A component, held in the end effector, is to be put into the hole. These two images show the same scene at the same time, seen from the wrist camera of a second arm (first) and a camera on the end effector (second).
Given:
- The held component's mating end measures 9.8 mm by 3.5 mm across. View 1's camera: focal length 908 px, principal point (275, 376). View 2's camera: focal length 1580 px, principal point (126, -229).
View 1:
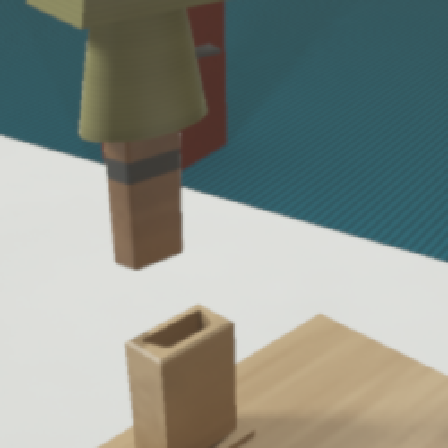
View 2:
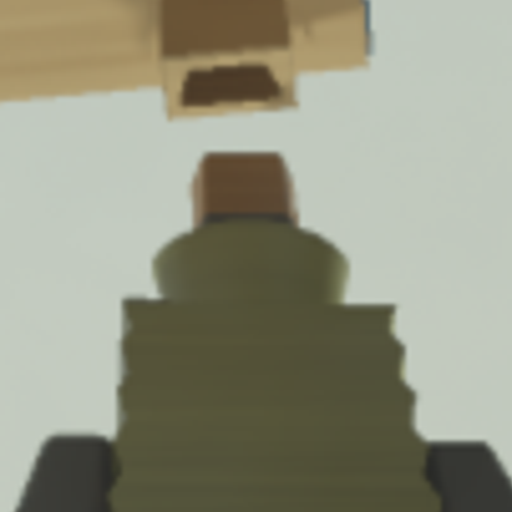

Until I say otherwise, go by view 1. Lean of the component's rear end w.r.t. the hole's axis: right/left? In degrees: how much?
1° right
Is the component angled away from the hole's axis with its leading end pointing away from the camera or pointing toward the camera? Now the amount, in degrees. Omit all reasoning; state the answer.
1° away
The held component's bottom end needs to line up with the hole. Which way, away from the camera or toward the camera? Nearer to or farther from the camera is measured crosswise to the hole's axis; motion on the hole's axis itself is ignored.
Toward
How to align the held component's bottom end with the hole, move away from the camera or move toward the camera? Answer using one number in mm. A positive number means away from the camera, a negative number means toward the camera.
-3
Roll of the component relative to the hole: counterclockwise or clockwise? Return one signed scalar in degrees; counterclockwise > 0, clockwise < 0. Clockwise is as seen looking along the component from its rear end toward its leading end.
-6
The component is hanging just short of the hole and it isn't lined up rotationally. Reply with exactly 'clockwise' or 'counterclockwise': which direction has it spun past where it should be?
clockwise
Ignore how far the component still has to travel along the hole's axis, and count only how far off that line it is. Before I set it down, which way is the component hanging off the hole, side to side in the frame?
Left
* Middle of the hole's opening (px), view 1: (180, 330)
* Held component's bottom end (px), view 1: (152, 257)
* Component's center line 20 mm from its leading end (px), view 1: (144, 104)
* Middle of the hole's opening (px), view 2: (228, 84)
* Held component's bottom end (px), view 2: (242, 167)
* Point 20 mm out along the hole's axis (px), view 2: (235, 187)
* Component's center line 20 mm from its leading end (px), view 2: (251, 283)
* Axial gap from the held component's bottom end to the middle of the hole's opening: 10 mm
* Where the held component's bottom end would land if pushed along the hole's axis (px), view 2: (239, 118)
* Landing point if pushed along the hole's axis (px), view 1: (157, 321)
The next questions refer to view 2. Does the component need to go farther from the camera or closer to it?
Closer to the camera, by 4 mm.
